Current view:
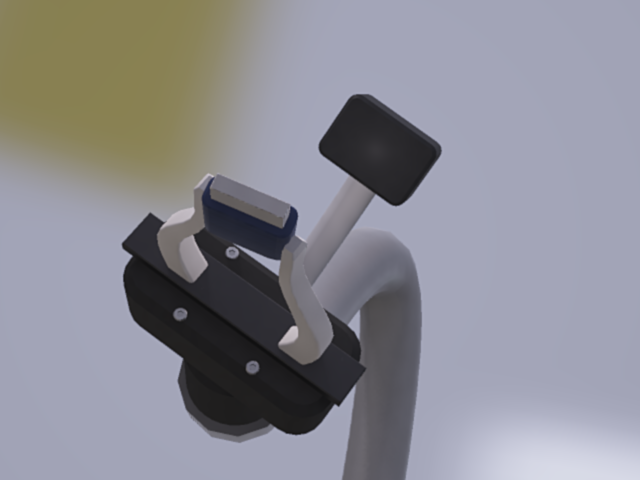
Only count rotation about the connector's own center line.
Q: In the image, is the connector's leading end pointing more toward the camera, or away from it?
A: toward
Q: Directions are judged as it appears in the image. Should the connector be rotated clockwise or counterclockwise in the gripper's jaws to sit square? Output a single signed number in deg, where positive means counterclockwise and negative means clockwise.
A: -13
